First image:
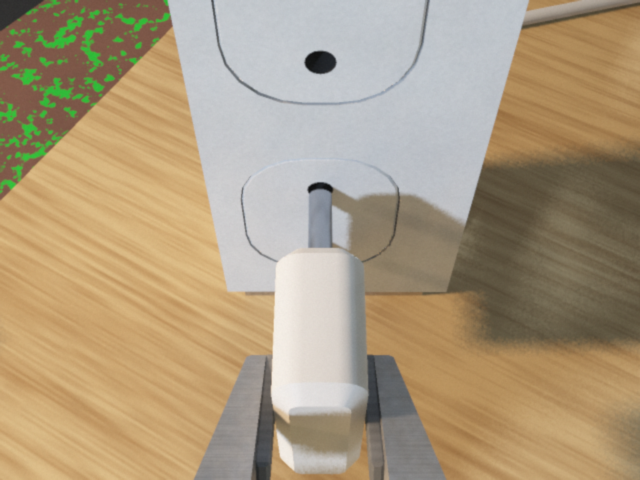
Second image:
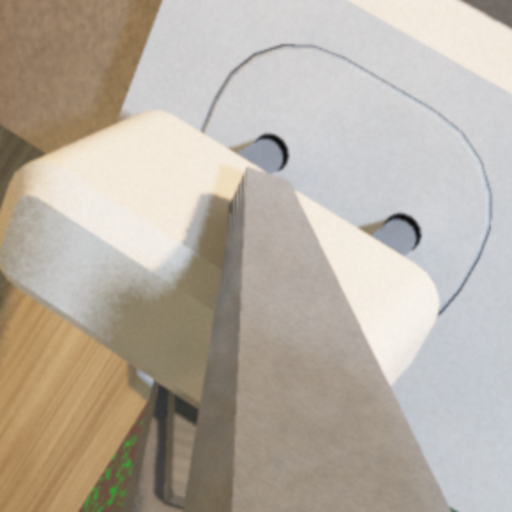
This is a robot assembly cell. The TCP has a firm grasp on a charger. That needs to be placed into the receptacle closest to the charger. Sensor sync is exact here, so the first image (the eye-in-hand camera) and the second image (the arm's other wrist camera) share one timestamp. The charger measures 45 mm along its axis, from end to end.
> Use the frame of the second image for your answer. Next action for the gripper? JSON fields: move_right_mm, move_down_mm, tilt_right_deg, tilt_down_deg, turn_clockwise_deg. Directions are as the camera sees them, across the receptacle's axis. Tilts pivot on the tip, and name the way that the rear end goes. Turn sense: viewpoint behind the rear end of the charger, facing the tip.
{"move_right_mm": -0.1, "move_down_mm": 0.0, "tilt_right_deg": 0, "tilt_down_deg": 0, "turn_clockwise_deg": 0}
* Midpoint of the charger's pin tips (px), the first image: (320, 222)
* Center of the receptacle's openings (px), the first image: (320, 218)
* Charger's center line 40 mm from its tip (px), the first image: (319, 418)
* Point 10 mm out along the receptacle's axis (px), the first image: (320, 261)
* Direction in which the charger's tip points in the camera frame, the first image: [0.00, -0.84, 0.54]
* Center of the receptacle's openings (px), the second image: (335, 192)
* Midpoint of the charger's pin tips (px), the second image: (332, 195)
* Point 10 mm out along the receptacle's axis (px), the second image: (302, 215)
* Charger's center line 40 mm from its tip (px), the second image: (176, 307)
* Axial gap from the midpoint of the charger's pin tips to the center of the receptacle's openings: 1 mm
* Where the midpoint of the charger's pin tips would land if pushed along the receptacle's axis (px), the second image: (336, 192)
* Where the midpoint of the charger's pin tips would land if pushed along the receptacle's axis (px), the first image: (320, 218)
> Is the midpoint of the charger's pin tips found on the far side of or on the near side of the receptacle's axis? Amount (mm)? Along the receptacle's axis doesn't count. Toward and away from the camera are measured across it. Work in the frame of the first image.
0 mm
